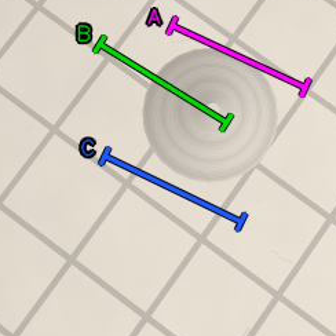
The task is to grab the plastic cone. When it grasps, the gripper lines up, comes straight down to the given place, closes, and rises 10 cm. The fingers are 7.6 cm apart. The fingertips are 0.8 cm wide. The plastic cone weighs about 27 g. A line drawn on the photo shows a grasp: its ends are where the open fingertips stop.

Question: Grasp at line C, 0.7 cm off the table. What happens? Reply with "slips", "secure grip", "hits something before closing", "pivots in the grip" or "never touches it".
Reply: never touches it
